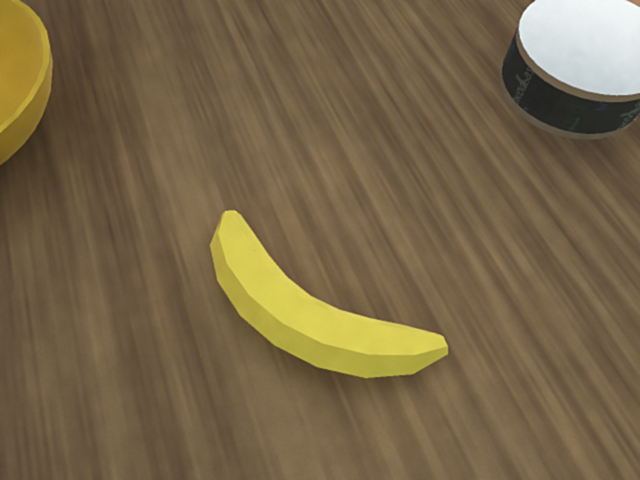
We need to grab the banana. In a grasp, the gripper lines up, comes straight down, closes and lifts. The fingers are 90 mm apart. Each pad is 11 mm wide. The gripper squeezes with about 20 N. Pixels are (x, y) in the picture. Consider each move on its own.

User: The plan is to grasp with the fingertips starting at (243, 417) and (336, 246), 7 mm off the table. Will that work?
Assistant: Yes.

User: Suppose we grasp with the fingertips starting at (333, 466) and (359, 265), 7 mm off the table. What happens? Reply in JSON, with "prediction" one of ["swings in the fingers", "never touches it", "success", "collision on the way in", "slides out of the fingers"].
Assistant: {"prediction": "success"}

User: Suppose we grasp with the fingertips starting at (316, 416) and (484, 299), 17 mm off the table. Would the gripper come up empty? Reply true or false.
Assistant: true
